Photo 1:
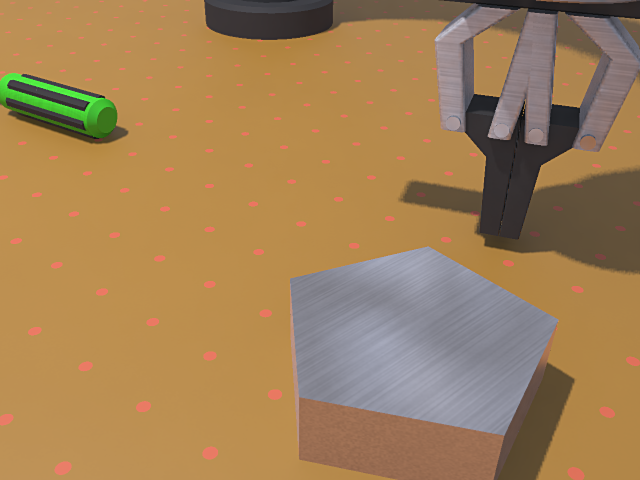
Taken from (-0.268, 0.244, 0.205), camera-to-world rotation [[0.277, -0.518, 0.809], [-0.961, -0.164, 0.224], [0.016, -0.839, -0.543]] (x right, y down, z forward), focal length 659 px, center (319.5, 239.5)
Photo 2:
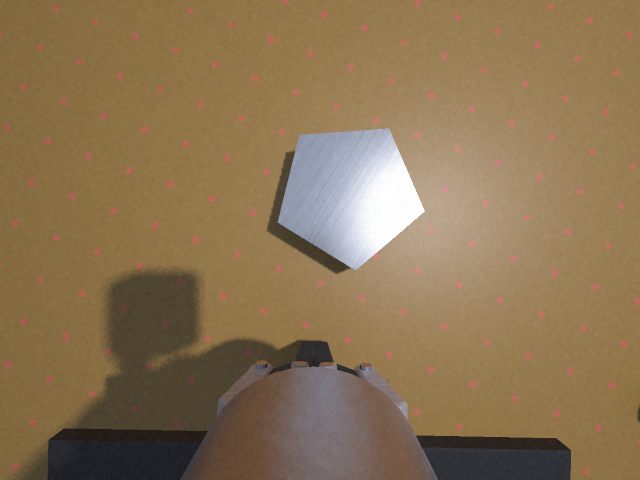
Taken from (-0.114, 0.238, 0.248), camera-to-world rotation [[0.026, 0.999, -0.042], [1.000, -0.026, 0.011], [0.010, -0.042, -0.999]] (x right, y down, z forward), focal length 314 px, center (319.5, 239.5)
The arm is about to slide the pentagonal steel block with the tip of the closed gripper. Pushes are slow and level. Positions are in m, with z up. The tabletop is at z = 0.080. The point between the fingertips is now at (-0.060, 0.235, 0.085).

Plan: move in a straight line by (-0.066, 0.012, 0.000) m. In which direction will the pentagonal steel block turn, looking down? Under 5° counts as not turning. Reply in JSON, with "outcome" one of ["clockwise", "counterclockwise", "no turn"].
{"outcome": "no turn"}
